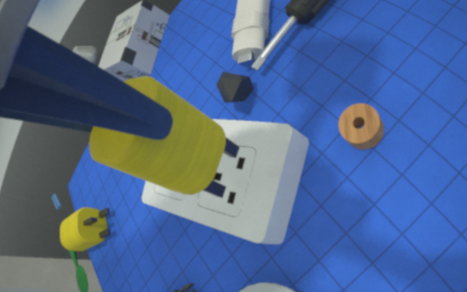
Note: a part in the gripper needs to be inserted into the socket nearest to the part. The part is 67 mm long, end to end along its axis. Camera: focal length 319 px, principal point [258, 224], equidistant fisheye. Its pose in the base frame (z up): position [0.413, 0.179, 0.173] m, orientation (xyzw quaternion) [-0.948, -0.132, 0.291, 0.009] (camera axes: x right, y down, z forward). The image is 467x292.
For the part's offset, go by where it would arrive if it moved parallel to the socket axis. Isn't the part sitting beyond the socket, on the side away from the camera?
No

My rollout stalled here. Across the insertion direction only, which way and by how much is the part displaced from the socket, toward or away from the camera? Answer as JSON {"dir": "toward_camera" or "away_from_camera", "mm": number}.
{"dir": "toward_camera", "mm": 15}

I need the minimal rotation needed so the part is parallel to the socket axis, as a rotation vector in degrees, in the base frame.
[6, -3, 0]

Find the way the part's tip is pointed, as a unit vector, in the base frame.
[-0.04, -0.11, -0.99]

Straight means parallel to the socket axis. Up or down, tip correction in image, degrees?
Up 6°

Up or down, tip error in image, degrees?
Down 6°

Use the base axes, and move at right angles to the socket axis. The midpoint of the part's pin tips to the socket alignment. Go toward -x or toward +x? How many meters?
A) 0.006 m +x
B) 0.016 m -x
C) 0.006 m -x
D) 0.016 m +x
B

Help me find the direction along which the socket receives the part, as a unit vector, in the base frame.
[0.00, 0.00, -1.00]

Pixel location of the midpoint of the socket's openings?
[224, 178]

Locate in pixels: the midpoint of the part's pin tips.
[215, 169]

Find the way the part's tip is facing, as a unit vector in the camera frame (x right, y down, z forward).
[0.48, 0.19, 0.86]

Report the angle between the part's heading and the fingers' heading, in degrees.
7

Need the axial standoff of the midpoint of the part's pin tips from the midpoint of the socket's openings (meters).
0.027

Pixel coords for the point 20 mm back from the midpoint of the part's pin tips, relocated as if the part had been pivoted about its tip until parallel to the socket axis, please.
[188, 160]

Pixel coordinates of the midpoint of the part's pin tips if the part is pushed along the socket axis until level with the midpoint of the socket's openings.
[244, 179]
